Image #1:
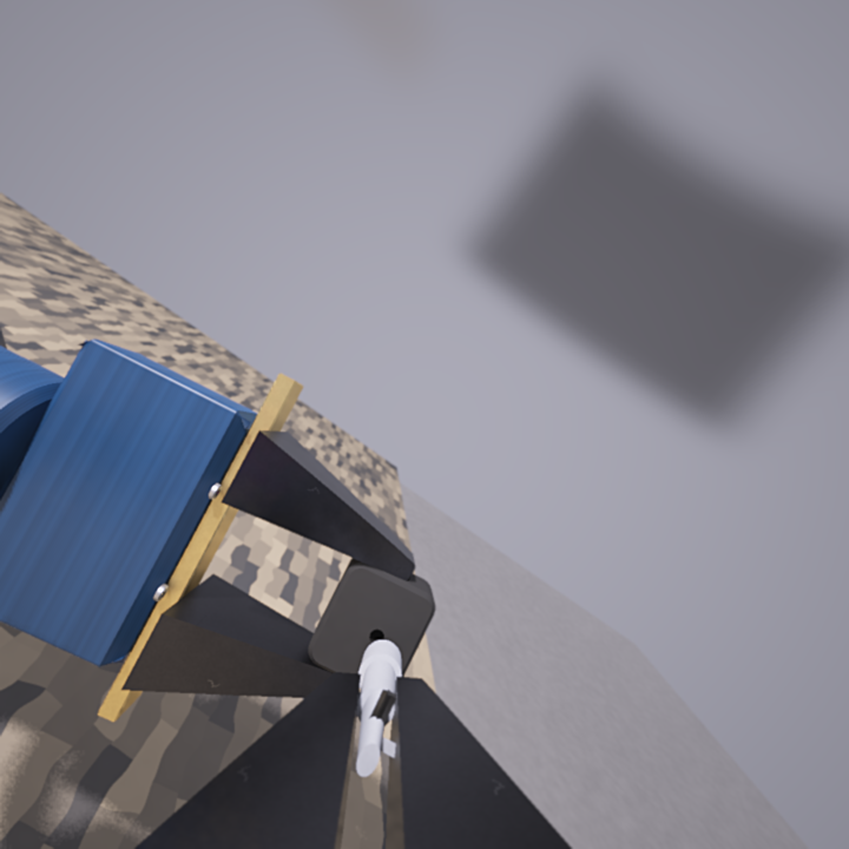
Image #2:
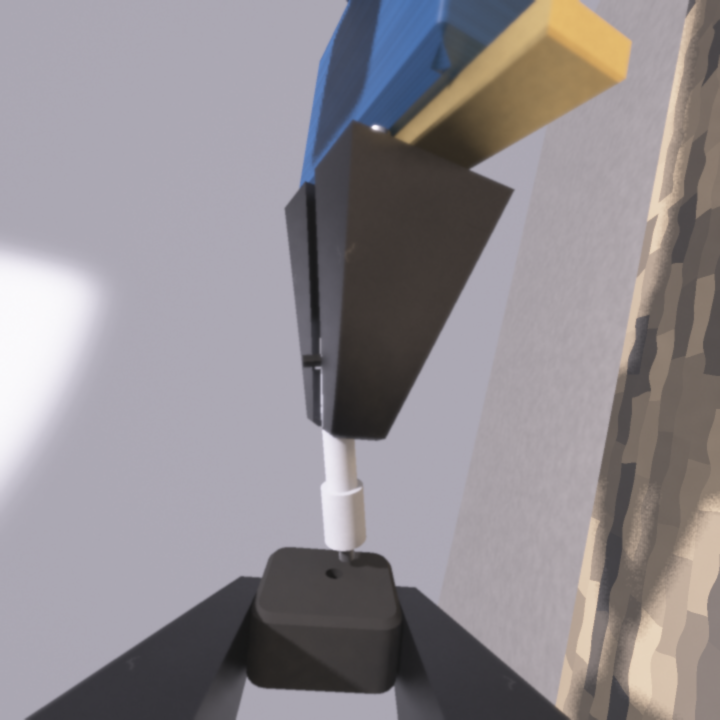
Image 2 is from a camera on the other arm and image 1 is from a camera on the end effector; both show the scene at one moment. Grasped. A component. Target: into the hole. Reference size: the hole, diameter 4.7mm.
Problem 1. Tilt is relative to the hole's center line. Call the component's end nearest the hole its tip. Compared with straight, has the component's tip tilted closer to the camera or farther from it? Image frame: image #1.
Farther from the camera.
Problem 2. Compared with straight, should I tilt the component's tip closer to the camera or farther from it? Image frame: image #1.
Closer to the camera.
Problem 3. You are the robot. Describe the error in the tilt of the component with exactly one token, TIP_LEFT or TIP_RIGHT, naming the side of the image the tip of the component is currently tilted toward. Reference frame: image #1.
TIP_RIGHT
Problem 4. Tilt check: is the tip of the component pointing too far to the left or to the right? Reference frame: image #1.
right
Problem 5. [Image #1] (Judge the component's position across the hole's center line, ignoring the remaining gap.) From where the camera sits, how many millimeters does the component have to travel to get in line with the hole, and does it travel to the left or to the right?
2 mm, to the left
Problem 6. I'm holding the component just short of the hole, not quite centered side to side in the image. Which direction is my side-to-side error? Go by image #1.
Rightward.
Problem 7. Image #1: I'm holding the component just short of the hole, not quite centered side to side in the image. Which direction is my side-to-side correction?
Leftward.
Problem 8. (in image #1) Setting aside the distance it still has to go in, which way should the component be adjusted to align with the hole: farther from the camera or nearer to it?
Nearer
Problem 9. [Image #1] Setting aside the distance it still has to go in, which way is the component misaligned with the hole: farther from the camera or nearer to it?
Farther
